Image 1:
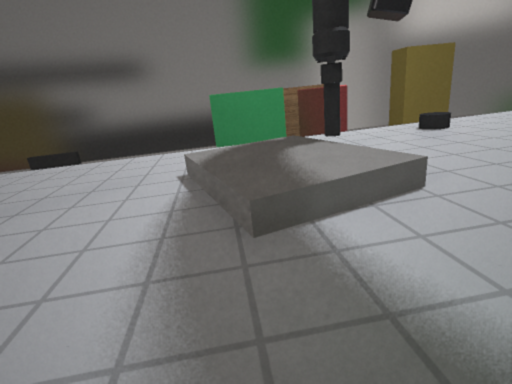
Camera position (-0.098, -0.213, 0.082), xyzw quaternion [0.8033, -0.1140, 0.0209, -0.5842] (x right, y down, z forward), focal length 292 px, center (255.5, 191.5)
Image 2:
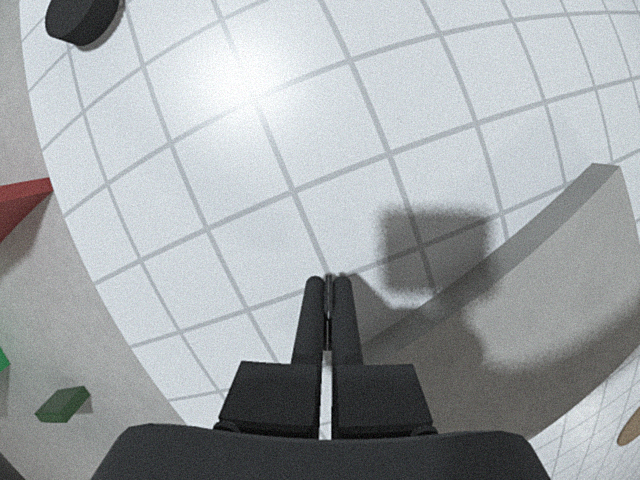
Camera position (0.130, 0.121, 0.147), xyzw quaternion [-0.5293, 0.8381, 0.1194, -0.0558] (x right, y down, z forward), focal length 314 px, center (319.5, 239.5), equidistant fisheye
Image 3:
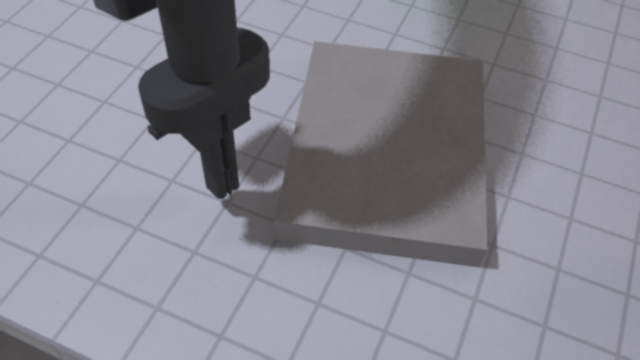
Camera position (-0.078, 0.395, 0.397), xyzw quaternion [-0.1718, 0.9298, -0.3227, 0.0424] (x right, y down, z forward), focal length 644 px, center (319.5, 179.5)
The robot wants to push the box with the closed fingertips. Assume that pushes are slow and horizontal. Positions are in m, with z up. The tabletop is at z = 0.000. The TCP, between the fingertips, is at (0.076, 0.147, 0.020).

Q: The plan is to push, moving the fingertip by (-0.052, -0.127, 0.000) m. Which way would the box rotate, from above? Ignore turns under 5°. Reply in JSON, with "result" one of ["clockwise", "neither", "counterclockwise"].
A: {"result": "clockwise"}

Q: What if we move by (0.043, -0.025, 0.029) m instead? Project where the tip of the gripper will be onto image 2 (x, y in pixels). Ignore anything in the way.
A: (340, 189)

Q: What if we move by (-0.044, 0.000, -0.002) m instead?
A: (365, 363)
